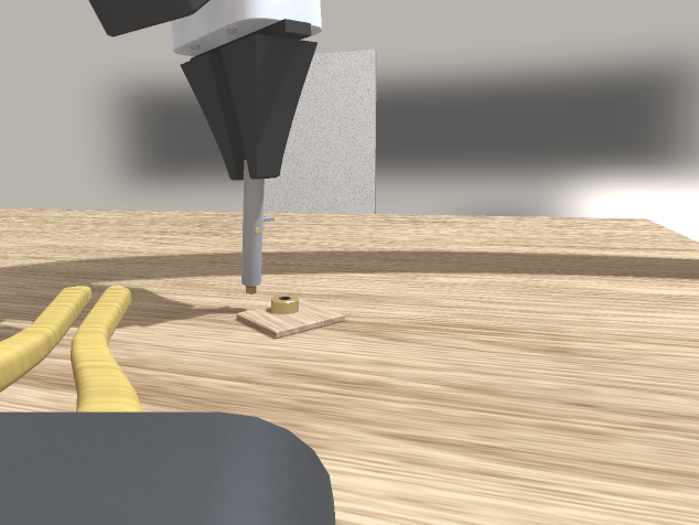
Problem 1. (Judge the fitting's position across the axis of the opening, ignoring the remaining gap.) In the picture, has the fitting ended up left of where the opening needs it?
Yes

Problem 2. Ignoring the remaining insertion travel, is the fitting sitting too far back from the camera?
Yes.

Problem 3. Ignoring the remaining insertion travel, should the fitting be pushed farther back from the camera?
No.

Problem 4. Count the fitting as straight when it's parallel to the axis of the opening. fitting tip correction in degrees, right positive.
4

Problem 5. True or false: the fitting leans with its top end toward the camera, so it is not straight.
True

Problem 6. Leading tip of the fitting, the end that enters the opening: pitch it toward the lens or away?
Toward the lens

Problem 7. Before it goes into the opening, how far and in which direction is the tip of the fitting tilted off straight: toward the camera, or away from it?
7° away from the camera
